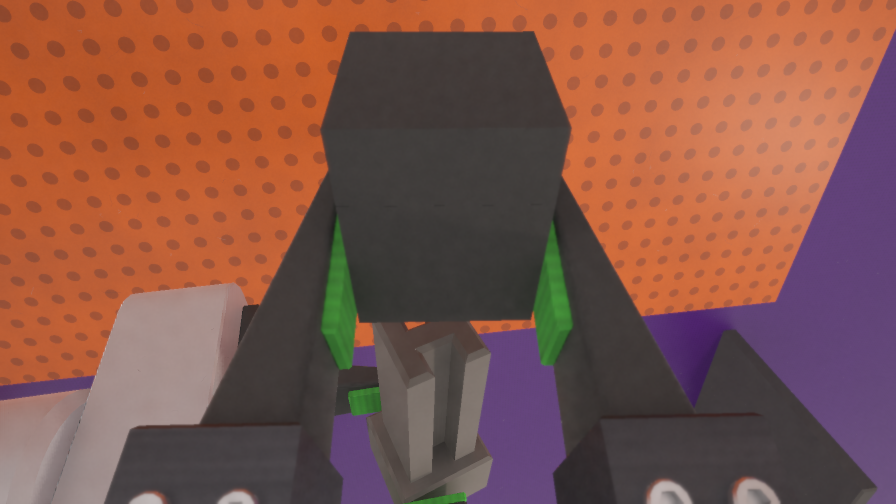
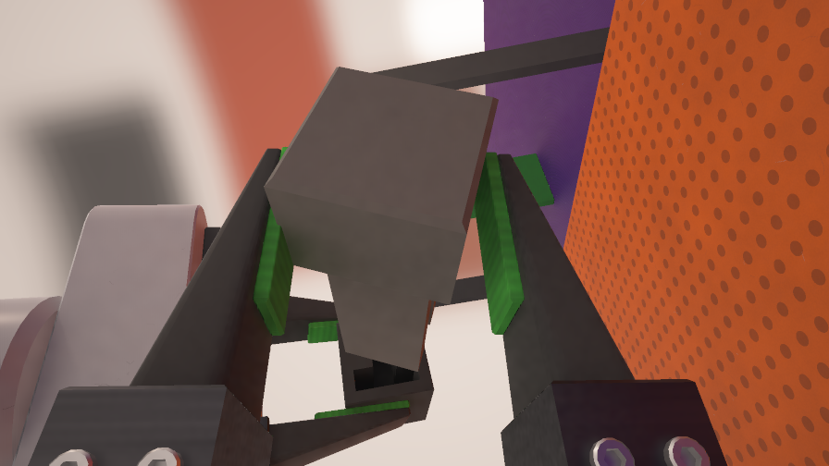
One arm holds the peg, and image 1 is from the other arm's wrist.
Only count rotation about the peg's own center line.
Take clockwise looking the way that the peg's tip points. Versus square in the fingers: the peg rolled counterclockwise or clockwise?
clockwise

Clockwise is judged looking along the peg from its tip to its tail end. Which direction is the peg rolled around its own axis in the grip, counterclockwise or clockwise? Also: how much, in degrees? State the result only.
counterclockwise, 16°

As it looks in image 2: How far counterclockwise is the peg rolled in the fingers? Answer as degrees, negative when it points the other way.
-16

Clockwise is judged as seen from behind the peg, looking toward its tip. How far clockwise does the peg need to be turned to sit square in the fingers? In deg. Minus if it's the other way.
-16
